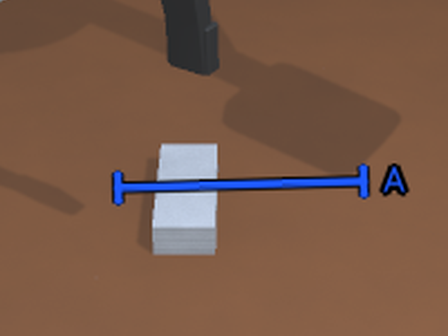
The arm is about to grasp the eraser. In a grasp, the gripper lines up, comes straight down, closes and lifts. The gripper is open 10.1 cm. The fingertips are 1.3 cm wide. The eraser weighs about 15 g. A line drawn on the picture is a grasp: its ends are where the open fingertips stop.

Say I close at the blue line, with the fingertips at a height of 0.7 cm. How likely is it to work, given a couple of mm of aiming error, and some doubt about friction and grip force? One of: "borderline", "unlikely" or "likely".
likely
